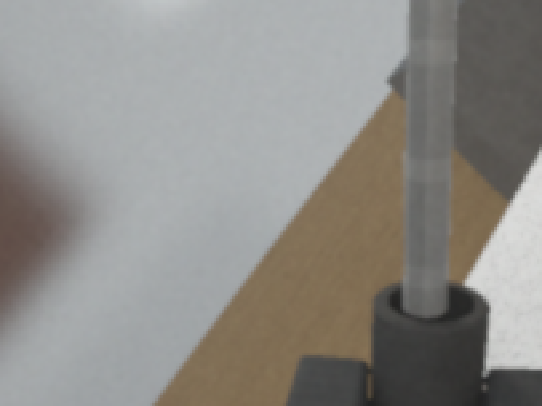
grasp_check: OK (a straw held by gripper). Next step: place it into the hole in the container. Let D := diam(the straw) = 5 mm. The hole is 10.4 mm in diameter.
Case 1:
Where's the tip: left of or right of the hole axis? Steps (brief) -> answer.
Tip at (425, 307), hole at (431, 301)
Gap along the axis ≈ 0.2 mm
Pushed straight in, it lands at (425, 309)
Its miss has a component of 6.2 px left
Scale that way ≈ 8.58 px/mm
Offset = 6.2 / 8.58 = 0.7 mm
So: left
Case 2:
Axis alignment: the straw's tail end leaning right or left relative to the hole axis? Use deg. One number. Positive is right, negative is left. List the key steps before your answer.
Tip at (425, 307)
30 mm back along its center line: (431, 45)
If it were straight, that would be at (440, 45)
The difference has a component of 8.9 px left
At about 9.56 px/mm, that's 8.9 / 9.56 = 0.9 mm
Its tail end leans asin(0.9 / 30) = 2° that way, so its tip points right
So: -2
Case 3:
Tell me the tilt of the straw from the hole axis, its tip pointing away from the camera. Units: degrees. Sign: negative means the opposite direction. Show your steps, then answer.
If it were straight, the straw would be seen about 64° from end-on
It's seen about 63° from end-on
Its tail end leans 64 - 63 = 1° towards the camera, so its tip points away from the camera
So: 1
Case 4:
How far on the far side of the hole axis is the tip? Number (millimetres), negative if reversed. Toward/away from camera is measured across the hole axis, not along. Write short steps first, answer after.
Tip at (425, 307), hole at (431, 301)
Gap along the axis ≈ 0.2 mm
Pushed straight in, it lands at (425, 309)
Its miss has a component of 7.8 px towards the camera
Scale that way ≈ 3.71 px/mm
Offset = 7.8 / 3.71 = 2.1 mm
So: -2.1
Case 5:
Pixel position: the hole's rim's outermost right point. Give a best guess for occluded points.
(475, 303)
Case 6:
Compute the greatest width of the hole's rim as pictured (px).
88
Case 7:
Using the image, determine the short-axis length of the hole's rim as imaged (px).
38
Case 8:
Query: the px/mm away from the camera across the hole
3.6
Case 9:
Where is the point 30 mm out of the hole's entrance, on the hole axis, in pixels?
(446, 46)
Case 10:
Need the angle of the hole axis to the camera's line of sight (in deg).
64
